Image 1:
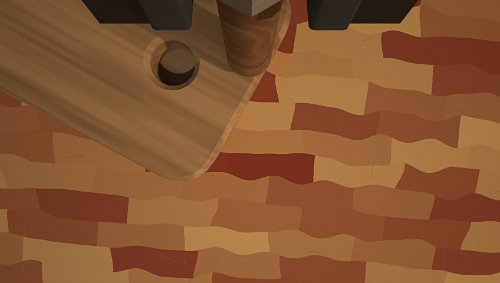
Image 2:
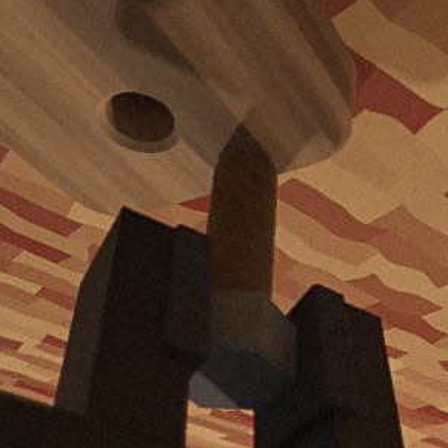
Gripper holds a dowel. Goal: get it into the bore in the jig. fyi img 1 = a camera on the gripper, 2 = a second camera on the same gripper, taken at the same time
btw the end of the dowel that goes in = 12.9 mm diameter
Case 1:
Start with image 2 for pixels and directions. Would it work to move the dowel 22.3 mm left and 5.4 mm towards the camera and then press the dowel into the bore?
Not yet. Tilt the dowel's tail end 10.8° away from the camera, pivoting on its leading end. Then make that move, and slide it straight in.

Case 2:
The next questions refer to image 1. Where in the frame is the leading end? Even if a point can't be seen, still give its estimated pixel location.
(249, 56)

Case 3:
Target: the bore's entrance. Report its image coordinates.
(171, 62)

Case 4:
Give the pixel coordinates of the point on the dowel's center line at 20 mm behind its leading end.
(249, 17)

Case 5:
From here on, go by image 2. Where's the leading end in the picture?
(246, 173)

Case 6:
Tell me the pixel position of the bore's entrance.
(138, 124)

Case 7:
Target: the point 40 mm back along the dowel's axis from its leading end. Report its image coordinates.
(231, 335)

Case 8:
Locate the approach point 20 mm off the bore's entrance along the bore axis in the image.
(116, 210)

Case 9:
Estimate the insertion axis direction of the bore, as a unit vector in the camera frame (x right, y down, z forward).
[0.14, -0.90, 0.41]

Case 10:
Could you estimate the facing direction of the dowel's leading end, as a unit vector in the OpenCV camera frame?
[0.06, -0.82, 0.56]

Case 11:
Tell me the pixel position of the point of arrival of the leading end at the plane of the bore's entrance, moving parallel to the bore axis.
(246, 168)

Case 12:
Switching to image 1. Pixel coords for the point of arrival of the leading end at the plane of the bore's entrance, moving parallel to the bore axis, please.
(249, 57)

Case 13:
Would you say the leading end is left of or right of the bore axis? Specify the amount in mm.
right, 22.9 mm

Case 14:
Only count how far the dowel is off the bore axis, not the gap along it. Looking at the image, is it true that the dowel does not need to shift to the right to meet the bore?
Yes
